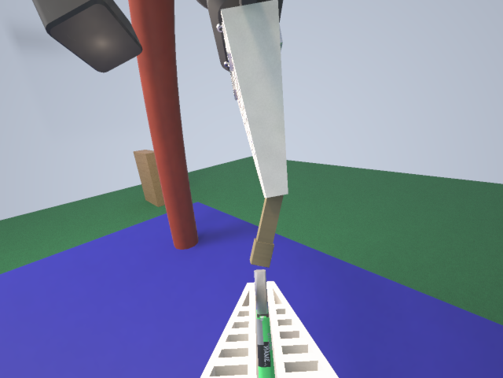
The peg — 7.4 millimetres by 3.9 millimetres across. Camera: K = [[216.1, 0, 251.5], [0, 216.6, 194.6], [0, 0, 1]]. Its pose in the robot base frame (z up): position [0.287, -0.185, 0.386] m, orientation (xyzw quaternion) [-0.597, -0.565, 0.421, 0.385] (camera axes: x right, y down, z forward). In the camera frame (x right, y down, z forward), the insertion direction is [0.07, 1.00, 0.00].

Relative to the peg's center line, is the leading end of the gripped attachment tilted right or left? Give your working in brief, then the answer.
Leading end at [259, 263]
30 mm back along its center line: [269, 218]
If it were straight, that would be at [256, 217]
The difference has a component of 12.8 px right
At about 1.53 px/mm, that's 12.8 / 1.53 = 8.4 mm
Its tail end leans asin(8.4 / 30) = 16° that way, so its leading end points left
So: left
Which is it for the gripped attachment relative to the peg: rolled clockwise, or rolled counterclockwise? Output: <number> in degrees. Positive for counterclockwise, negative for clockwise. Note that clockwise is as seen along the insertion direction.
6
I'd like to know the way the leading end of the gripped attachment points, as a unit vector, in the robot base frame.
[0.33, -0.28, -0.90]
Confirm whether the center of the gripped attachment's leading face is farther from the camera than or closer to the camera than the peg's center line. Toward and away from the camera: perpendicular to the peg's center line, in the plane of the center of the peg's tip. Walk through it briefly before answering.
Leading end at [259, 263], peg at [259, 270]
Gap along the axis ≈ 2.8 mm
Pushed straight on, it lands at [259, 268]
Its miss has a component of 2.6 px farther from the camera
Scale that way ≈ 0.54 px/mm
Offset = 2.6 / 0.54 = 4.8 mm
So: farther
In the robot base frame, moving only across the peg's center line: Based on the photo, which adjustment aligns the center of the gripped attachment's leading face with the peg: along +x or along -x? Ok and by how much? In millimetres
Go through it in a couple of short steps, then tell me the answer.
Move right ≈ 0.1 mm, along [0.00, 1.00, 0.00]
Move farther from the camera ≈ -4.9 mm, along [-0.94, 0.00, -0.35]
x: 0.1 × 0.0 + -4.9 × -0.94 = 4.6 mm
So: 4.6 mm +x
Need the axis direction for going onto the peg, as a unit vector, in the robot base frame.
[0.35, 0.00, -0.94]
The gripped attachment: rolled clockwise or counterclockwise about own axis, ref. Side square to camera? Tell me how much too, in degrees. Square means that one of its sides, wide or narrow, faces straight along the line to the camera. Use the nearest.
11° counterclockwise
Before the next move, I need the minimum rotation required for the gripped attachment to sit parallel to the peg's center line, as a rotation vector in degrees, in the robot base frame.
[15, 0, 6]
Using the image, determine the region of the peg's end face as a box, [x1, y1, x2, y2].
[254, 269, 265, 271]
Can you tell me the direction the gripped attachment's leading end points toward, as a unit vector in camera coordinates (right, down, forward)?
[-0.21, 0.98, 0.01]
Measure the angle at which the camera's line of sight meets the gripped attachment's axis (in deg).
73
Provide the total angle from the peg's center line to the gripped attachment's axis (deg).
16
